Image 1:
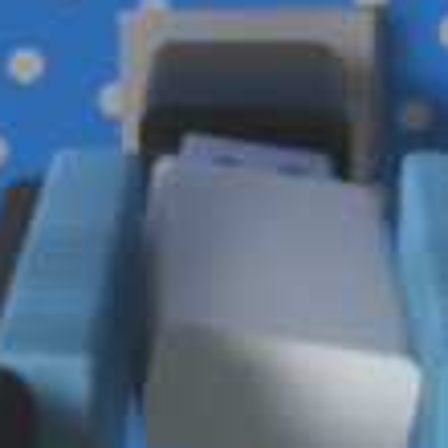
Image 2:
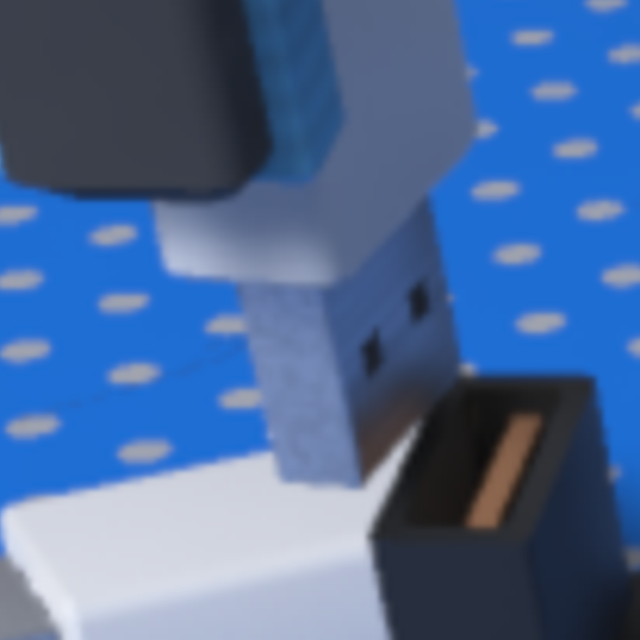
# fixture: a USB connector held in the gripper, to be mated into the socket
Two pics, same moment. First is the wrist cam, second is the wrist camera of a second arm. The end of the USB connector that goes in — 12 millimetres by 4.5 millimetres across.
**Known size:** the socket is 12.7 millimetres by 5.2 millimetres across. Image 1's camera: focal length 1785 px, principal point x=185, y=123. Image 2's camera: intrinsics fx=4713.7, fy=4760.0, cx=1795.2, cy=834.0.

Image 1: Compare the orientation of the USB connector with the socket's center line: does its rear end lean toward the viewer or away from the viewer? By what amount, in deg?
toward, 0.9°

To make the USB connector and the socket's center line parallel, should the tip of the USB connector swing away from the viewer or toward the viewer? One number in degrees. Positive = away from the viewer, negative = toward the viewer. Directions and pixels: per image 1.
-0.9

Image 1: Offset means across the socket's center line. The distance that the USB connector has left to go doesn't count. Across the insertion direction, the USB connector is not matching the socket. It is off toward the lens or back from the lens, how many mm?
Toward the lens, 5.4 mm.
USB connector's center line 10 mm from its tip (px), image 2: x=335, y=244
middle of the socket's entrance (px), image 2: x=484, y=455
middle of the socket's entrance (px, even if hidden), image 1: x=244, y=224
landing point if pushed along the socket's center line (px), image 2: x=378, y=447
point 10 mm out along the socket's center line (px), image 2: x=450, y=276
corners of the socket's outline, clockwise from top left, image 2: x=462, y=387, x=565, y=388, x=506, y=526, x=399, y=525
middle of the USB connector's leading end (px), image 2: x=373, y=427

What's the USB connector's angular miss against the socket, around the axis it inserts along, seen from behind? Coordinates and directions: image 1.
9.9 degrees clockwise

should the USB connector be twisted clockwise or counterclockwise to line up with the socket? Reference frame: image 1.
counterclockwise

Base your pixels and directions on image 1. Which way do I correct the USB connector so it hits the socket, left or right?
left

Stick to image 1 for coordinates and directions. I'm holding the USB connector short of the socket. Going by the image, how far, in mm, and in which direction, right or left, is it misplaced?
0.6 mm, right
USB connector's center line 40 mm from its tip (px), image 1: x=277, y=394
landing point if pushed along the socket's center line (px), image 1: x=252, y=164

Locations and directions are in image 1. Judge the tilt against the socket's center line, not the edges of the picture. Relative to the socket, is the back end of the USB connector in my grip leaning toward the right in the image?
Yes
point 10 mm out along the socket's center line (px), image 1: x=244, y=273
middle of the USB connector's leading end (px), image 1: x=252, y=169

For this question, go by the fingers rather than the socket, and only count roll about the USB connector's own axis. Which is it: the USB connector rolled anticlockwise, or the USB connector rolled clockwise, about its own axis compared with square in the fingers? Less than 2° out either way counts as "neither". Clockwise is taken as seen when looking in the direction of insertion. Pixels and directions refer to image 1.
clockwise
